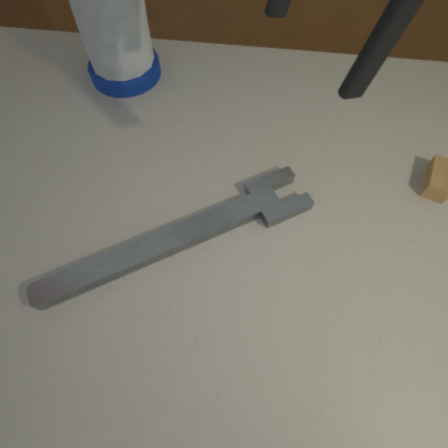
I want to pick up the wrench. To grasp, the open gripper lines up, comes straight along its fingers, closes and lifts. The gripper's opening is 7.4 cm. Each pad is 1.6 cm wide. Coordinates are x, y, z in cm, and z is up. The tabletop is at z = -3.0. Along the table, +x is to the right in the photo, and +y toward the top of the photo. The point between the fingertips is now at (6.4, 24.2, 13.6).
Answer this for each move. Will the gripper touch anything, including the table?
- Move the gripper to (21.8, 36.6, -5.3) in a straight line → Yes.
